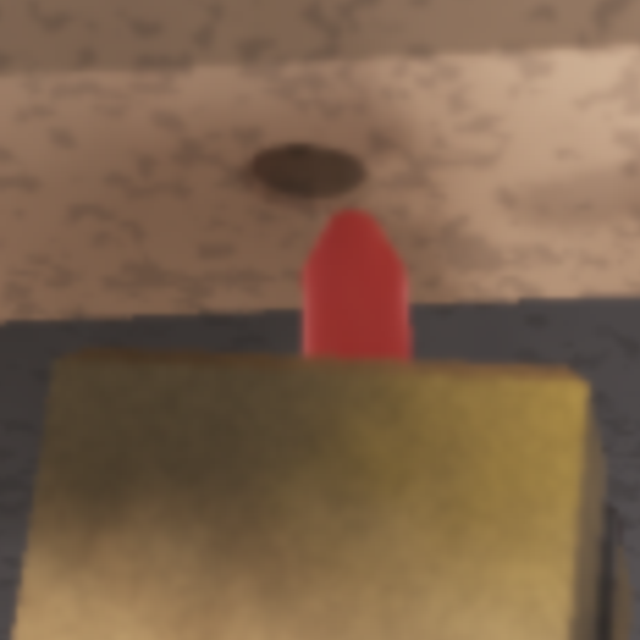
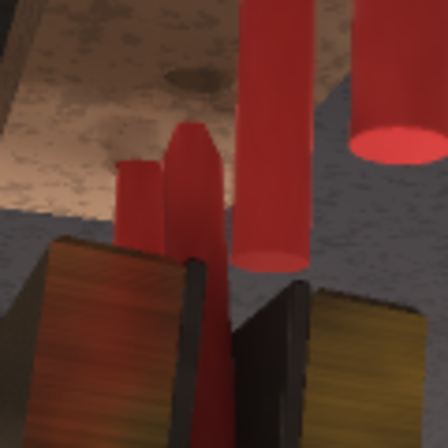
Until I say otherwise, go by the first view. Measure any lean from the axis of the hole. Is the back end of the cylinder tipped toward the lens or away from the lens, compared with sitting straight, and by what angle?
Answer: Toward the lens, 8°

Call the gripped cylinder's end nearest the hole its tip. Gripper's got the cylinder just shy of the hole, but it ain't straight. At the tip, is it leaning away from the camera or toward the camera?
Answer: Away

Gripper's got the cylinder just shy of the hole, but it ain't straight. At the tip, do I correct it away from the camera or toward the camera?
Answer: Toward

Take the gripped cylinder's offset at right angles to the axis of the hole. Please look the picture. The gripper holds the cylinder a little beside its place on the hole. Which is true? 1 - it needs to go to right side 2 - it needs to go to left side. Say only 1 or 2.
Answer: 2

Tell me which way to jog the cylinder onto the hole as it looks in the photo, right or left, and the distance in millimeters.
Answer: Left, 2.4 millimeters

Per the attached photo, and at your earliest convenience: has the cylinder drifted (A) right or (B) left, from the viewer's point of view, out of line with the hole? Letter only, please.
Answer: A

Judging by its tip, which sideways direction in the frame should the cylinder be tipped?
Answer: Right
